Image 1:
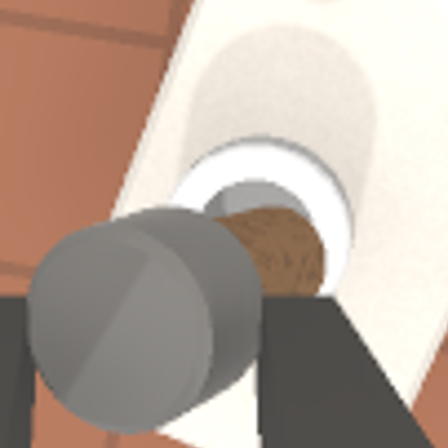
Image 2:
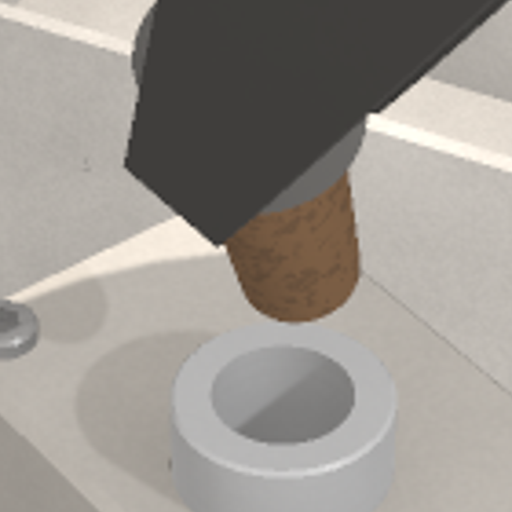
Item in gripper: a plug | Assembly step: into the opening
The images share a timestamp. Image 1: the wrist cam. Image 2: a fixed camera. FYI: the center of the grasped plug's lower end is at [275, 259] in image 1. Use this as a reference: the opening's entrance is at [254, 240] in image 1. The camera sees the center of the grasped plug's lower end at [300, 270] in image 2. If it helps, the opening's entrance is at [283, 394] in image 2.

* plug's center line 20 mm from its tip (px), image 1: [183, 300]
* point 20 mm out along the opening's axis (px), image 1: [237, 274]
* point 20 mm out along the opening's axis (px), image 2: [283, 217]
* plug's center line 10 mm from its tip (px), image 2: [283, 206]
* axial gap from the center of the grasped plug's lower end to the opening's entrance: 12.0 mm
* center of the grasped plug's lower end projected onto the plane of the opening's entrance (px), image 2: [299, 374]
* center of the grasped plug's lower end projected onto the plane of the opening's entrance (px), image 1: [283, 239]
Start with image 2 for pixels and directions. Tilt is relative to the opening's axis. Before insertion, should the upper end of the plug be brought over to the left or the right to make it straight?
right
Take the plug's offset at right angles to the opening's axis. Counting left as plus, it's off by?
-1.4 mm
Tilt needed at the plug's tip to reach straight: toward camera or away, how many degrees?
Toward, 17°
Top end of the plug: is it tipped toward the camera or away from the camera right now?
toward
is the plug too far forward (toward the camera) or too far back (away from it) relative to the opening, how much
too far back, 2.6 mm
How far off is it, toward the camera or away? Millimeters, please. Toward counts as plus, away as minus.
-2.6 mm
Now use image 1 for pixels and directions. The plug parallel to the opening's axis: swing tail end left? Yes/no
no
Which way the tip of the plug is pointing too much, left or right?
It points too much to the right.
